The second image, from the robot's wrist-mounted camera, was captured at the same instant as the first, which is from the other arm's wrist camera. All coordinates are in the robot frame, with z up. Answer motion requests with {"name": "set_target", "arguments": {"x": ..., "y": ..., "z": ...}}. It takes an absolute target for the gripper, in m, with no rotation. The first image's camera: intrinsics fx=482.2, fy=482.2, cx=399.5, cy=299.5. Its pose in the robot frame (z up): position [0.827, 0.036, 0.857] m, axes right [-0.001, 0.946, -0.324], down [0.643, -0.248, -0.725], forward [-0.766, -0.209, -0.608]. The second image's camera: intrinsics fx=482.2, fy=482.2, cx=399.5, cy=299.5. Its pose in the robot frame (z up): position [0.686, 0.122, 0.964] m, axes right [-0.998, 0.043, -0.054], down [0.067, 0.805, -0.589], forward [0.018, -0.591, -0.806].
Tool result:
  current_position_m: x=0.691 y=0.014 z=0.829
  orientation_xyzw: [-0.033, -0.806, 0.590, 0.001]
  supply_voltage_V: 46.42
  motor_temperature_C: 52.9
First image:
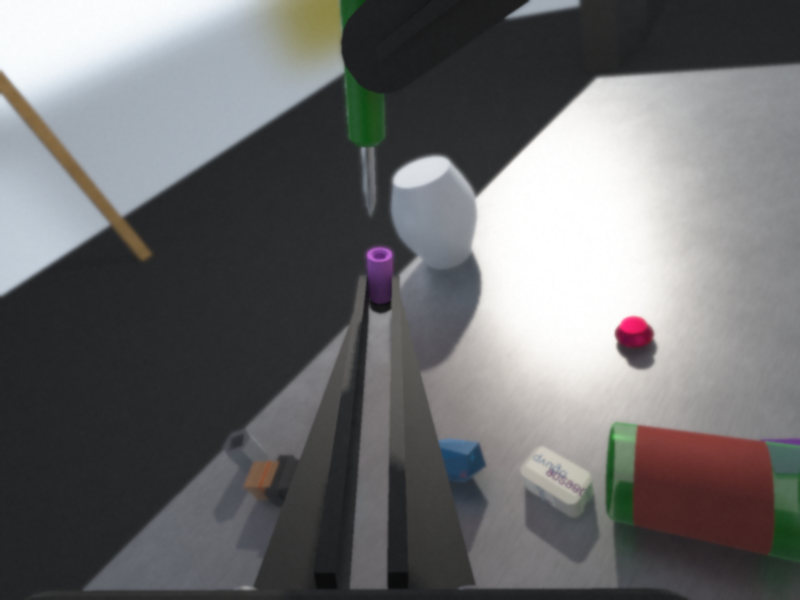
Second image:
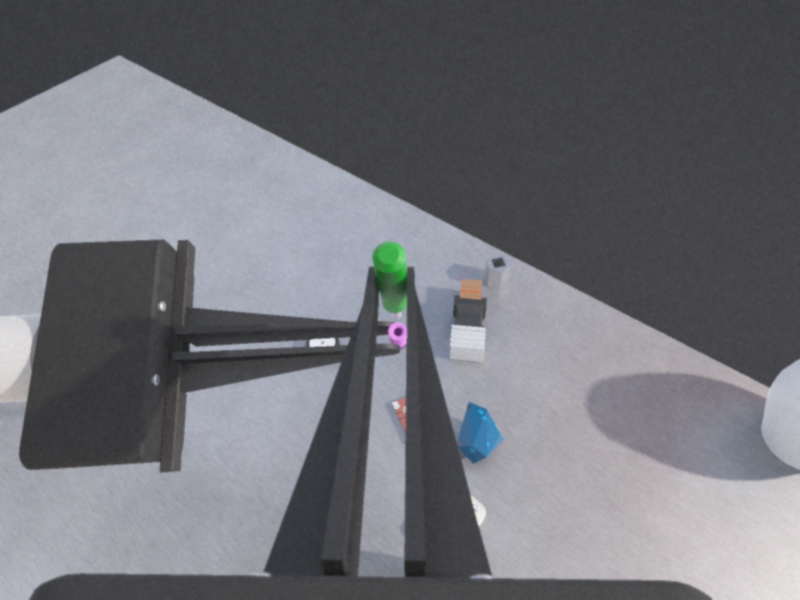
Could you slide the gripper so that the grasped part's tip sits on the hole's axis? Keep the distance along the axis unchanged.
{"name": "set_target", "arguments": {"x": 0.691, "y": 0.016, "z": 0.828}}
